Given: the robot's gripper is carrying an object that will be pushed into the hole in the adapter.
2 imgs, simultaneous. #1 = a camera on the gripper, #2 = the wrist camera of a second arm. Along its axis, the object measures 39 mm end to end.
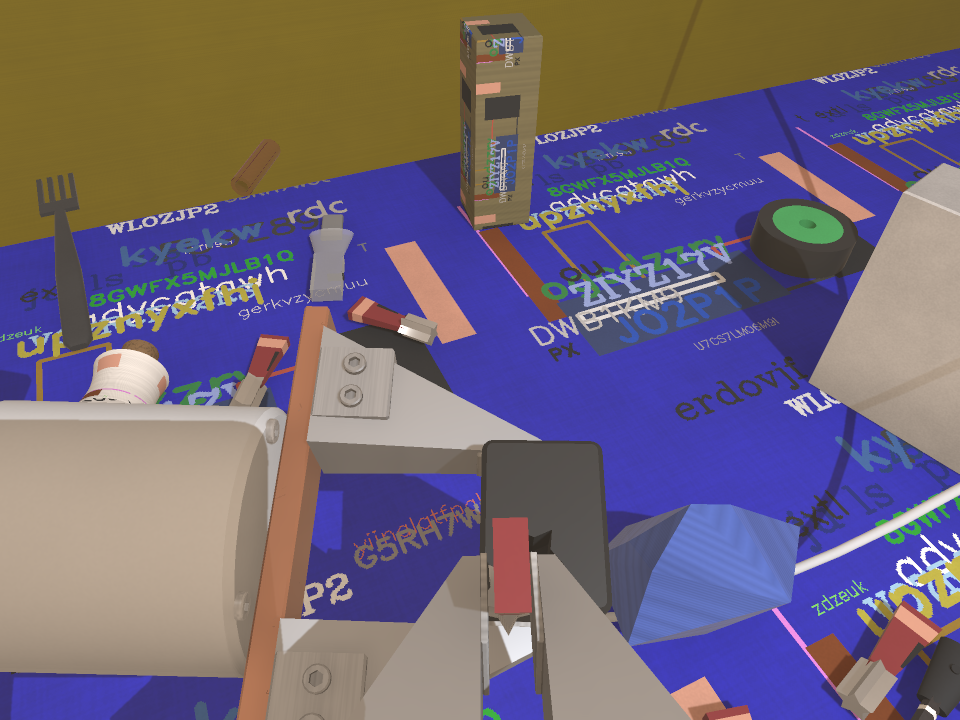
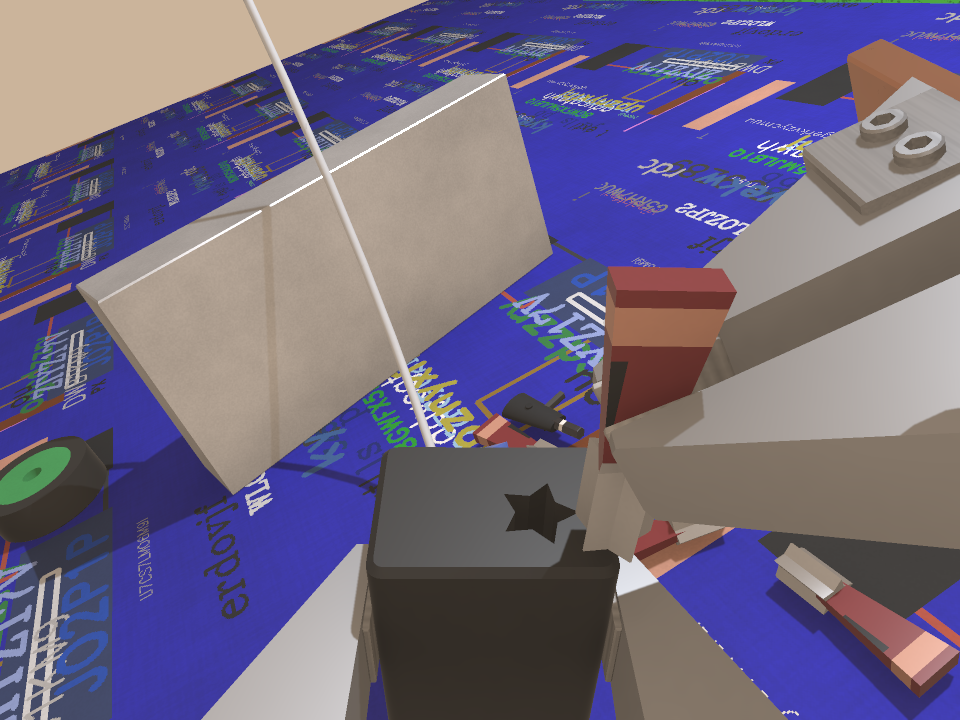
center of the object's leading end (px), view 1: (507, 603)
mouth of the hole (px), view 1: (534, 554)
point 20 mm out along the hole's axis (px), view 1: (540, 525)
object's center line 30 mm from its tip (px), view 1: (510, 575)
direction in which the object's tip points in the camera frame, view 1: [0.02, 0.44, 0.90]
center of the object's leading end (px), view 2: (610, 532)
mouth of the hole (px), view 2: (538, 512)
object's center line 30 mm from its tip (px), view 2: (653, 352)
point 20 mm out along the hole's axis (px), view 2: (546, 404)
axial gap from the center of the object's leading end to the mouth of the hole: 2 mm
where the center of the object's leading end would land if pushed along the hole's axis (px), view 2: (609, 540)
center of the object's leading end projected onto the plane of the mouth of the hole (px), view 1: (507, 605)
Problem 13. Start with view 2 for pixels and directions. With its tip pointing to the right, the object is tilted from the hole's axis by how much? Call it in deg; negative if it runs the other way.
-2
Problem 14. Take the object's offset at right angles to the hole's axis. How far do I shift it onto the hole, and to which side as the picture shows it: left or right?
10 mm to the left
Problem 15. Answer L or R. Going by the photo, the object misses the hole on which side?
R
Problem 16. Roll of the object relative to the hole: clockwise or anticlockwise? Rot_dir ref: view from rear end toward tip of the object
anticlockwise
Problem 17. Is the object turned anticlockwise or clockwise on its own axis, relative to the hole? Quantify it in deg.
anticlockwise, 2°
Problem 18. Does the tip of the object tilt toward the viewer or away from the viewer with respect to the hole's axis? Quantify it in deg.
toward, 1°
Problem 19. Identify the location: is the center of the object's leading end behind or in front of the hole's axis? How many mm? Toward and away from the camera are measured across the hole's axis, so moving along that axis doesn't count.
in front, 3 mm
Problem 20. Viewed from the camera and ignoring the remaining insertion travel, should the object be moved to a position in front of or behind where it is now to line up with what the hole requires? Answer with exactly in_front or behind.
behind
